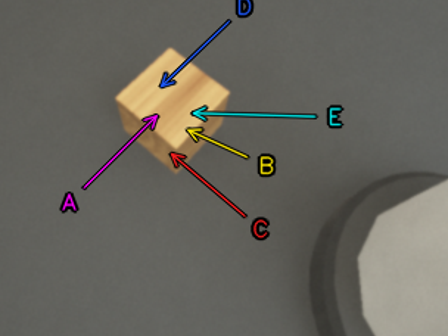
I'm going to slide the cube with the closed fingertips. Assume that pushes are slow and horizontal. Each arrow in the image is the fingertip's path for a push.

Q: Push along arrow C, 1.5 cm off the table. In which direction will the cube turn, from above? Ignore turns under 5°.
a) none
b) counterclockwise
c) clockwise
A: c
